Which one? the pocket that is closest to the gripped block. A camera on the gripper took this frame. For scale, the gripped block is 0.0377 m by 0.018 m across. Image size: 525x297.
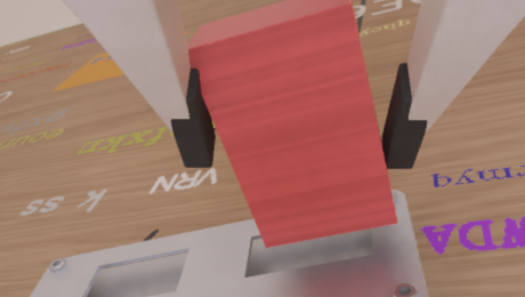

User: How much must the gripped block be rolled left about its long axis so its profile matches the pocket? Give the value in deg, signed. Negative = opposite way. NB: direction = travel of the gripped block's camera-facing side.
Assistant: 0

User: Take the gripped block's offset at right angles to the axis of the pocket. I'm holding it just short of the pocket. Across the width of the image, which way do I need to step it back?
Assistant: To the left.

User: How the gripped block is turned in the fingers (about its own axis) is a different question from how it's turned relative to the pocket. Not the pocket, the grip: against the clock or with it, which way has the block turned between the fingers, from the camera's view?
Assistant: with

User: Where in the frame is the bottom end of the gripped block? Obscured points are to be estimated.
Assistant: (330, 216)

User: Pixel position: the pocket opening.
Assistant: (308, 244)

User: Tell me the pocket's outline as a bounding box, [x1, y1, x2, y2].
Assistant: [244, 213, 374, 277]

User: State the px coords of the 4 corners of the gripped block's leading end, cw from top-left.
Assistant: (271, 210), (391, 186), (398, 223), (266, 248)

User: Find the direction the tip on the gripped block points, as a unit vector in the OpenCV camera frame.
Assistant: [0.28, 0.78, 0.56]

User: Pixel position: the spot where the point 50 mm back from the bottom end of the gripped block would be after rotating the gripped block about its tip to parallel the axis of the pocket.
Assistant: (280, 54)

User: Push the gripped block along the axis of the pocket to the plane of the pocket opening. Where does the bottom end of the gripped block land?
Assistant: (336, 237)

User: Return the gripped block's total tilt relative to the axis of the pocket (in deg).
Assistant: 0°
